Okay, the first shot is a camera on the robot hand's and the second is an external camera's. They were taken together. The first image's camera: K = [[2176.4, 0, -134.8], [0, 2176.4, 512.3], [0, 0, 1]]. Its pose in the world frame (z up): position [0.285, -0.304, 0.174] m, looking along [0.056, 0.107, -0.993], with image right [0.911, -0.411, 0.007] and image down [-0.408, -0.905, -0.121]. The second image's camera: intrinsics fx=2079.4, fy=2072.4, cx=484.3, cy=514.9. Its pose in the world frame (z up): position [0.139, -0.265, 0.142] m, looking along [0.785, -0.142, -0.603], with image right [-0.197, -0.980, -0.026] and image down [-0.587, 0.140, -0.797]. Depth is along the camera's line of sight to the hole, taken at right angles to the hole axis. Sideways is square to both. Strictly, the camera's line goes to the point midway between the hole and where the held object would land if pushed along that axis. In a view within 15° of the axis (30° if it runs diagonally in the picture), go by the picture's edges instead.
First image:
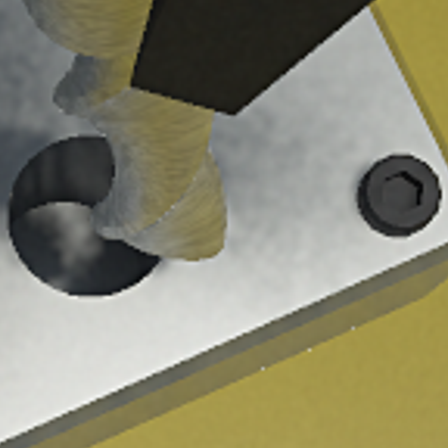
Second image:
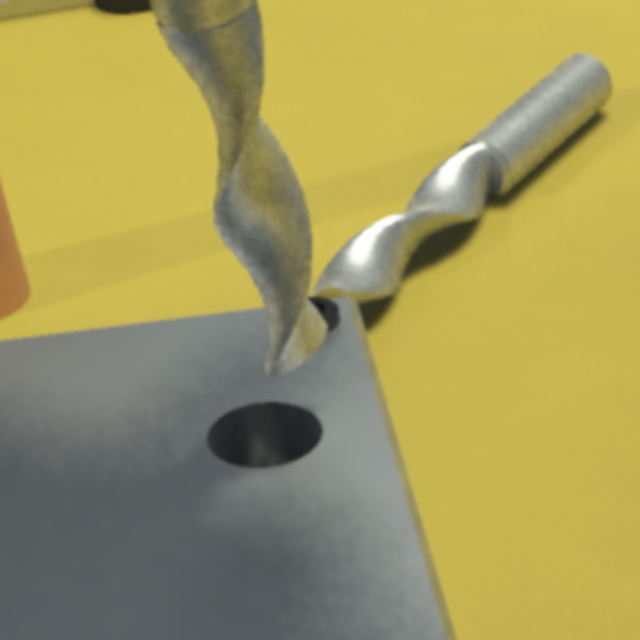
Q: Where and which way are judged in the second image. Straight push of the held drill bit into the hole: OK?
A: No. Swing the held drill bit's top 7 deg right and 9 deg farther from the camera, pivoting on its leading end. Move the held drill bit 4 mm left and 3 mm closer to the camera. Then slide it straight in.
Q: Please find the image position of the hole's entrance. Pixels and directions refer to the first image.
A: (90, 216)
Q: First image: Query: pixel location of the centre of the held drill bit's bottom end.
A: (160, 226)
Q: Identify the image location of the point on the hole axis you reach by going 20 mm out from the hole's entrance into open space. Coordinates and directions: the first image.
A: (124, 134)
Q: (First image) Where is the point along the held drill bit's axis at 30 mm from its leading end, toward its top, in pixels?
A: (128, 60)
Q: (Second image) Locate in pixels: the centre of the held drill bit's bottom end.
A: (296, 348)
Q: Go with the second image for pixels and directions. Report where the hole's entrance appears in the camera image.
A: (264, 434)
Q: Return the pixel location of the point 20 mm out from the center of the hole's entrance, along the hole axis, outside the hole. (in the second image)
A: (246, 266)
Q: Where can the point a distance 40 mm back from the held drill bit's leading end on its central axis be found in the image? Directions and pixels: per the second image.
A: (208, 17)
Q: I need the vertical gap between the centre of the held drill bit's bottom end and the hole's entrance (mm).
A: 8 mm
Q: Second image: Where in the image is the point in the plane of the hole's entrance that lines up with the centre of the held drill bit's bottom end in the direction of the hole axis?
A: (302, 416)
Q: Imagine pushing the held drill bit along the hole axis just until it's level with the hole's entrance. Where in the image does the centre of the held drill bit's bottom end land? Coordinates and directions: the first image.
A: (143, 255)
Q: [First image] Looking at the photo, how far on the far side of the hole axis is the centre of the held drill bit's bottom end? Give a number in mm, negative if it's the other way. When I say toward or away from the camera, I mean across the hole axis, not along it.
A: -1
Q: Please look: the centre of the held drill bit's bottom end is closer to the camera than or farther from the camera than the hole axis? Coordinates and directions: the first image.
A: Closer
